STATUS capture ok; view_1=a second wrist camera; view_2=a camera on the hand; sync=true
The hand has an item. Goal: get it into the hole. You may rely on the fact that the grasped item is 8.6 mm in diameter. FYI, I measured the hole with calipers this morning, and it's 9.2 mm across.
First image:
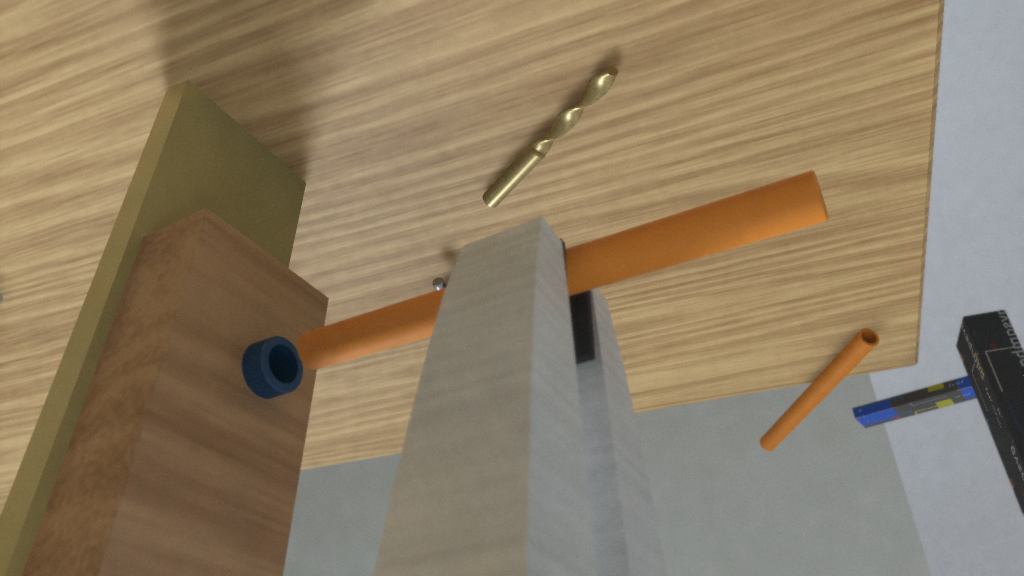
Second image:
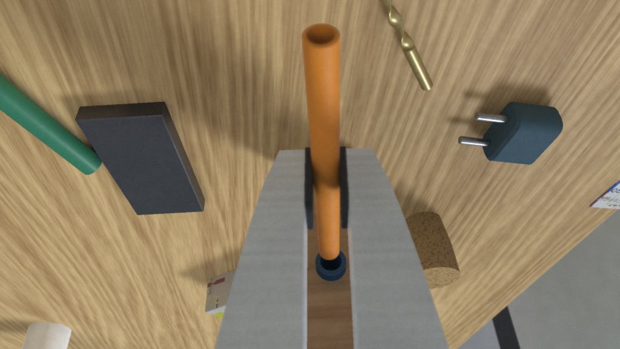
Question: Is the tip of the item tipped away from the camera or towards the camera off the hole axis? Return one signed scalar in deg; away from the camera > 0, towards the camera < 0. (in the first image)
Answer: 1.3

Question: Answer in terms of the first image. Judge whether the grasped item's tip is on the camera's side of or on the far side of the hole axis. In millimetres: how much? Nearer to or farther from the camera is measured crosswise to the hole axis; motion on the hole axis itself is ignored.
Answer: camera's side, 0.1 mm

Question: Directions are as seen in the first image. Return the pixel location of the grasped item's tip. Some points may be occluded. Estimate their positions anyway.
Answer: [311, 350]

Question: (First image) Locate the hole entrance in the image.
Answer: [283, 363]

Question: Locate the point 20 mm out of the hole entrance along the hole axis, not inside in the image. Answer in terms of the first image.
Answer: [353, 341]

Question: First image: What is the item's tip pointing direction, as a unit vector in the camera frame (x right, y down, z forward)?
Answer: [-0.87, 0.27, 0.42]

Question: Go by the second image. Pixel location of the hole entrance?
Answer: [330, 260]

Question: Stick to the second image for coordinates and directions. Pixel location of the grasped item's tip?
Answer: [329, 250]

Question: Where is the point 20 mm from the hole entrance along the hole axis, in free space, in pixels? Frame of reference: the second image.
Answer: [330, 238]

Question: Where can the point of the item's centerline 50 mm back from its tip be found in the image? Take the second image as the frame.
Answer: [326, 183]

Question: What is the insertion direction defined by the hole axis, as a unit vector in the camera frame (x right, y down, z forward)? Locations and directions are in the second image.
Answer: [0.05, 0.60, 0.80]

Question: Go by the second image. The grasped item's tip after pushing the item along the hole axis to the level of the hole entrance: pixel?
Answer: [329, 259]

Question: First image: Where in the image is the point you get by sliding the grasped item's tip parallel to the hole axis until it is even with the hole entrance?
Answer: [282, 360]
